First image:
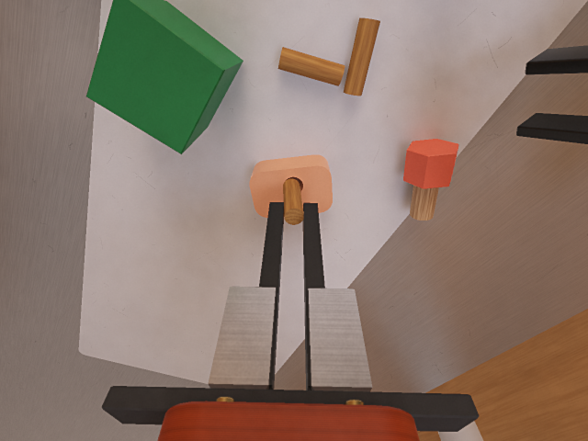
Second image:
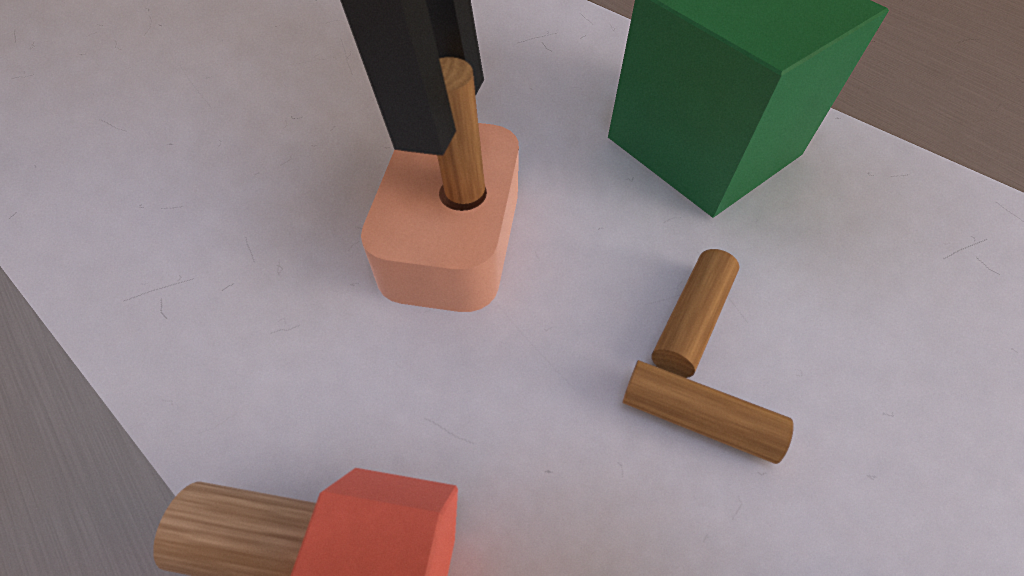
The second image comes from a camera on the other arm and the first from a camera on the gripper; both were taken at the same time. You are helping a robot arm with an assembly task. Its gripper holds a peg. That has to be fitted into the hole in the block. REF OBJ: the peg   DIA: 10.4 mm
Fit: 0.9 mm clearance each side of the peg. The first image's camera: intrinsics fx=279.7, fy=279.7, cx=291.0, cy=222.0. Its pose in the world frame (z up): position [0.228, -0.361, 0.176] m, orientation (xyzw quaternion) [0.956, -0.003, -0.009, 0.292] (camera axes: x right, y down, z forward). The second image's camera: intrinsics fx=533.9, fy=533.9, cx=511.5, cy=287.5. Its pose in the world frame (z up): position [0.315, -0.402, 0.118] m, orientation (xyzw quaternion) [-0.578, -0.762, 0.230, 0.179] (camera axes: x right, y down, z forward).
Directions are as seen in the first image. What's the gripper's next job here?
Swing the peg's back end 3.5° left, pivoting on its tip. Shift the peg 0.13 cm right. Then slide it straight in.
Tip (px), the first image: (291, 186)
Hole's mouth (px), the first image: (293, 186)
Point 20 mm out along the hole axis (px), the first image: (293, 202)
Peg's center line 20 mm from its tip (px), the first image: (292, 203)
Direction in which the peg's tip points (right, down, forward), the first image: [-0.04, -0.58, 0.82]
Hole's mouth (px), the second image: (462, 192)
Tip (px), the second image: (464, 187)
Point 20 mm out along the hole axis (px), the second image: (456, 129)
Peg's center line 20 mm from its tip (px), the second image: (455, 127)
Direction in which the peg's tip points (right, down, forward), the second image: [0.03, 0.51, 0.86]
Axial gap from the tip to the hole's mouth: 0.05 cm
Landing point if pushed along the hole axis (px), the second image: (464, 189)
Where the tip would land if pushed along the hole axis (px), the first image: (291, 185)
